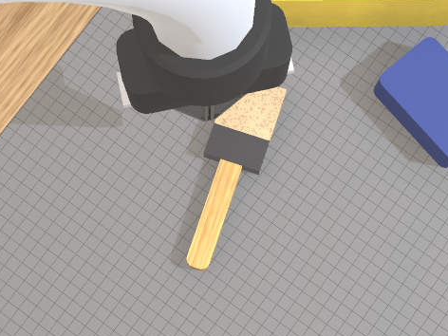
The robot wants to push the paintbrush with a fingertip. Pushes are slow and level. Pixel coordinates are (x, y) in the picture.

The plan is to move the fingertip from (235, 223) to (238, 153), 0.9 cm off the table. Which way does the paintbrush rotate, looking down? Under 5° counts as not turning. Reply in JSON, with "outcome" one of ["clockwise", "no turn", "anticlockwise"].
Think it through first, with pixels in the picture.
In the picture, it goes mostly up.
The center of mass is at (233, 157).
The push's line passes through the center of mass.
Pushing up, through the center of mass, slides it with almost no turn.
Answer: {"outcome": "no turn"}
